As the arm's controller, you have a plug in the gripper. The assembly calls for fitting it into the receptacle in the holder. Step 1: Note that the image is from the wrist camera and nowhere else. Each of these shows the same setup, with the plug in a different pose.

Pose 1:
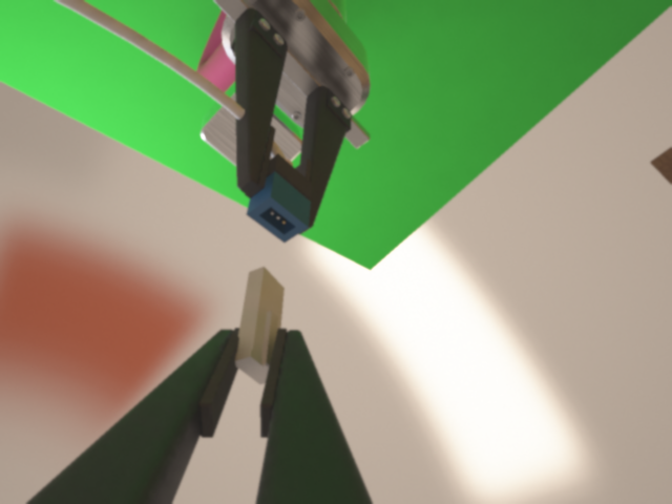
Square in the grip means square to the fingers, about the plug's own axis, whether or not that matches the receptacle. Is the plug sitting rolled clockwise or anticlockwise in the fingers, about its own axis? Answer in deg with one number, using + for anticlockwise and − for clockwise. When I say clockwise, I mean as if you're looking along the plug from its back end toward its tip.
29

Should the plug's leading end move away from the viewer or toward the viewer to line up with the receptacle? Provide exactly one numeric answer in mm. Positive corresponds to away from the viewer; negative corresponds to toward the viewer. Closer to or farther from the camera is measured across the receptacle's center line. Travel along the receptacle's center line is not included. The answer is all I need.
-2.0

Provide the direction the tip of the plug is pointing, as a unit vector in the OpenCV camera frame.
[-0.01, -0.72, 0.70]

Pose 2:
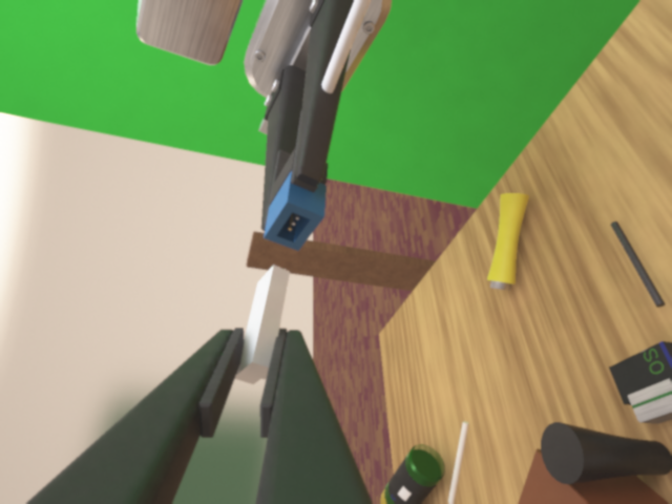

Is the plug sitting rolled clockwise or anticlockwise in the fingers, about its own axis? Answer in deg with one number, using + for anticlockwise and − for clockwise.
-29

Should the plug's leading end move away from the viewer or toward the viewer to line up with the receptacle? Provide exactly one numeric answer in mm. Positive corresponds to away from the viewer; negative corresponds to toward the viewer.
-10.4

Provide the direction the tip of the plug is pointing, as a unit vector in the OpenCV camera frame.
[0.09, -0.77, 0.63]

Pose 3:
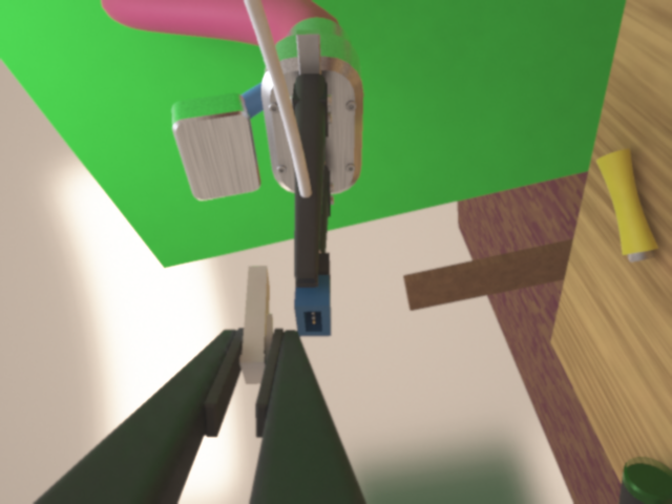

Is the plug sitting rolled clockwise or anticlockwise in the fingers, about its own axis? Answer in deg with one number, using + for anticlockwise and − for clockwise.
0

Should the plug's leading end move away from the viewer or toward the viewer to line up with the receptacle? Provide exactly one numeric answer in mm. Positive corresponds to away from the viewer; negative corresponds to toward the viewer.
20.8

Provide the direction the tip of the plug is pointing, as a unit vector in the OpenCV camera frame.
[-0.06, -0.77, 0.63]
